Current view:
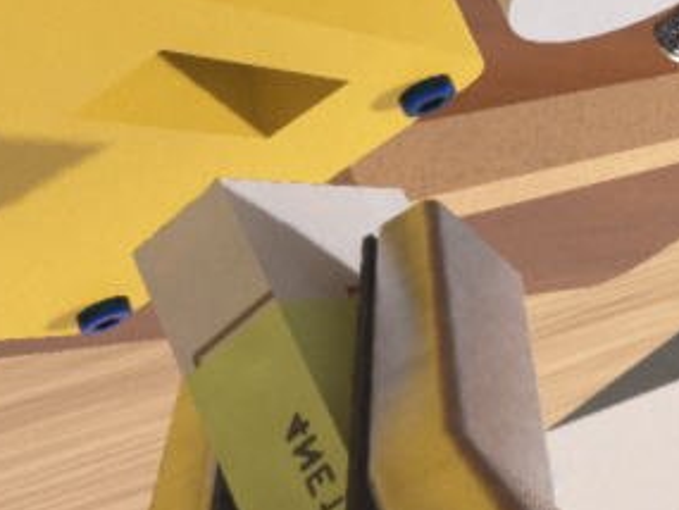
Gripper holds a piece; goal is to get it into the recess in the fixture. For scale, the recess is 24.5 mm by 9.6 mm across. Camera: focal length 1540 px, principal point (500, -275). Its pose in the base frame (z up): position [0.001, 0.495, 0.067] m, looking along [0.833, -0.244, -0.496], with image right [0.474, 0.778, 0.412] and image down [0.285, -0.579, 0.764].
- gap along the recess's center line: 11 mm

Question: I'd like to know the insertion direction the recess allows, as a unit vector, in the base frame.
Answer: [0.00, 0.00, -1.00]
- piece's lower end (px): (275, 216)
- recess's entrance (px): (219, 98)

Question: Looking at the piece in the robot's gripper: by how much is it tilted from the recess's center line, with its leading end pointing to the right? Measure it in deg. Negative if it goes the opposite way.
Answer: -5

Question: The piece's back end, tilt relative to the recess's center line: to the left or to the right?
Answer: right

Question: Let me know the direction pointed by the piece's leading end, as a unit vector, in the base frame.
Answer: [0.00, -0.11, -0.99]
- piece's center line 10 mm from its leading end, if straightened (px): (322, 343)
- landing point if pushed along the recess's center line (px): (230, 94)
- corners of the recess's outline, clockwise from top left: (67, 118), (161, 49), (350, 81), (267, 139)

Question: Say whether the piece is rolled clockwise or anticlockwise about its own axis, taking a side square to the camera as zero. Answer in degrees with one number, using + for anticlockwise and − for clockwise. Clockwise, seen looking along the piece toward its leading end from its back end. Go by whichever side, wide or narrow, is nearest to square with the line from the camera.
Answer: 31
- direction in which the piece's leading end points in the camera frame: [-0.49, -0.70, 0.52]

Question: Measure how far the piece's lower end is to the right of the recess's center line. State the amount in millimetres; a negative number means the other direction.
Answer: 1

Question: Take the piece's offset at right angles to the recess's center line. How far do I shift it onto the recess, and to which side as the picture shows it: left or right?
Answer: 1 mm to the left

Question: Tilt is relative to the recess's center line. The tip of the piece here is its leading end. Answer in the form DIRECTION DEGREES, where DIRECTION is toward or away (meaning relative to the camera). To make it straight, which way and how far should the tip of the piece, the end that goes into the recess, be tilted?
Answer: toward 3

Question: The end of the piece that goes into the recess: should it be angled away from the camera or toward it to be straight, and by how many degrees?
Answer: Toward the camera, 3°

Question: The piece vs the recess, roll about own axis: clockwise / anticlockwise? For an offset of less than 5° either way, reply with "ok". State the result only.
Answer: ok

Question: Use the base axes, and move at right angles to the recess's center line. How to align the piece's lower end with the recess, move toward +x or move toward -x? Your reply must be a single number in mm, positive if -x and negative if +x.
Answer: 1
